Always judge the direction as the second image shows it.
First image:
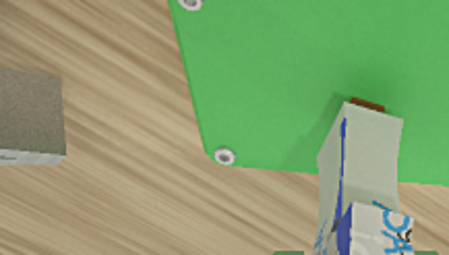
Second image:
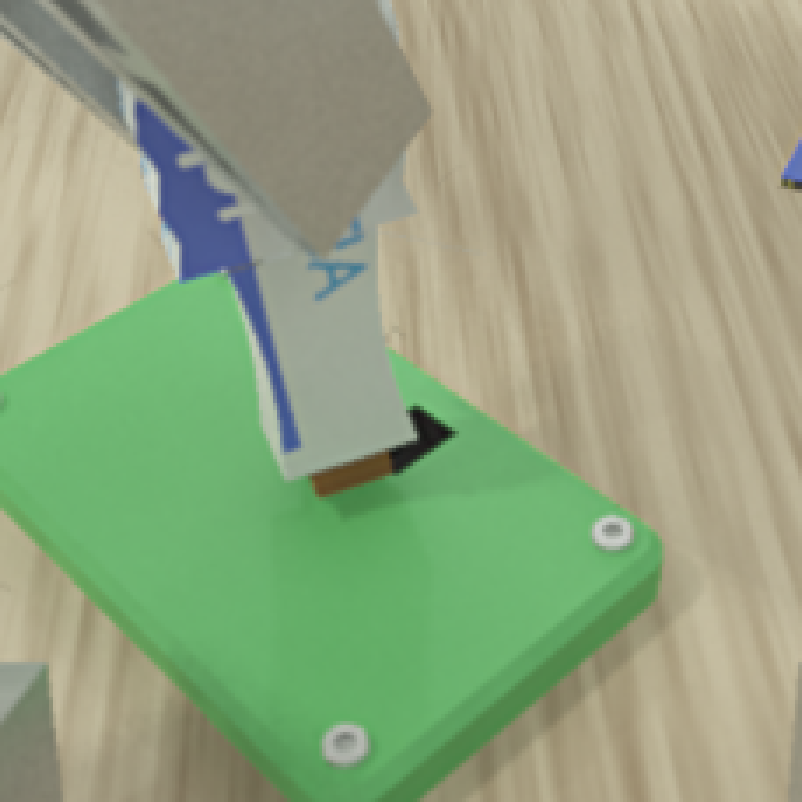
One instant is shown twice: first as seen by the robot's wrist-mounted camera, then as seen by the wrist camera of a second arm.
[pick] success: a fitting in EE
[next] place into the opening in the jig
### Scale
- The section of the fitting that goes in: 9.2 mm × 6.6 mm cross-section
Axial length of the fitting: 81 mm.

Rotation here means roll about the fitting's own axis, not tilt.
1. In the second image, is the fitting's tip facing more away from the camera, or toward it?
Away
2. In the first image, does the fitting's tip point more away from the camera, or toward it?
Away
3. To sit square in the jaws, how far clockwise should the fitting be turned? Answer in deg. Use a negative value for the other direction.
-22
